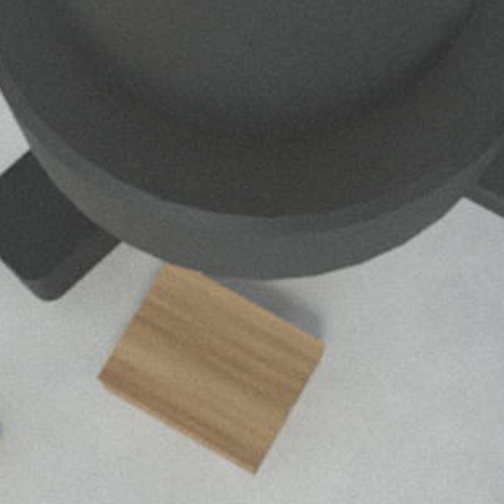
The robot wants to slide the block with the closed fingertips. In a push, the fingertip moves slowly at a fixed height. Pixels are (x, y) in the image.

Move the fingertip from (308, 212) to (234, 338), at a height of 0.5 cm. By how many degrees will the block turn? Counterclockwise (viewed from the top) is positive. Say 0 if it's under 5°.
0

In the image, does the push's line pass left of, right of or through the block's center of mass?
Through it

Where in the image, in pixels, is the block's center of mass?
(213, 368)

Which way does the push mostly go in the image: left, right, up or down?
down
